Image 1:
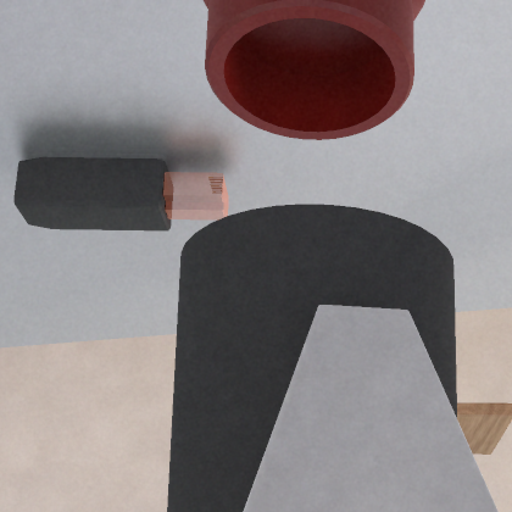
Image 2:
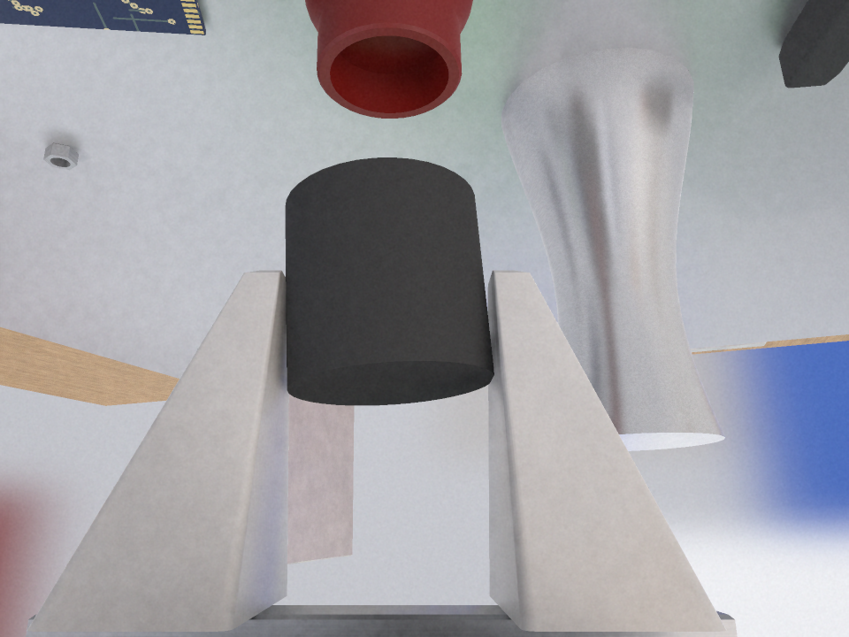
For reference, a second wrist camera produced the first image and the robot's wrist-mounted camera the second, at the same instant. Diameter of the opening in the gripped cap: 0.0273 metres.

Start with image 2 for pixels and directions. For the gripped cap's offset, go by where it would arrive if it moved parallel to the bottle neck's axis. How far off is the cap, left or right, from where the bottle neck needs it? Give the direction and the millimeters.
1.6 mm left

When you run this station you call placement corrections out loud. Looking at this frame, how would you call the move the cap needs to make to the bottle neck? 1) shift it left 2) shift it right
2

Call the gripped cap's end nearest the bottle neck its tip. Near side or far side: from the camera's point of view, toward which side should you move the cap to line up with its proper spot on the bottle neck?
Far side

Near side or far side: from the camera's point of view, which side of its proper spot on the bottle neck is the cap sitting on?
Near side

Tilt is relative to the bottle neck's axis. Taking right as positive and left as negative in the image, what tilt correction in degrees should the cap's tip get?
3°
